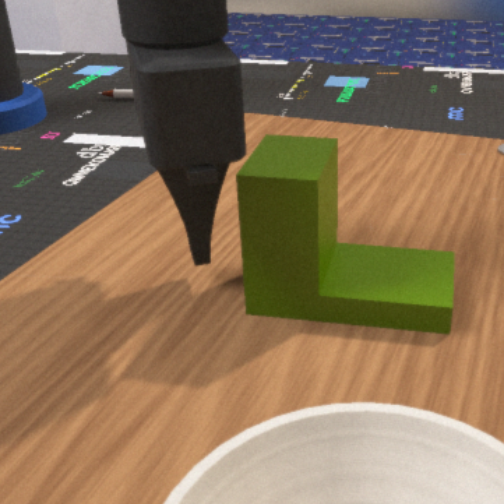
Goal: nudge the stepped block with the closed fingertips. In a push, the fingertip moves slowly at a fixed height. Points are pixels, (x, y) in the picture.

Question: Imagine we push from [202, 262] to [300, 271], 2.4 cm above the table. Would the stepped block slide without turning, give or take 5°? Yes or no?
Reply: No
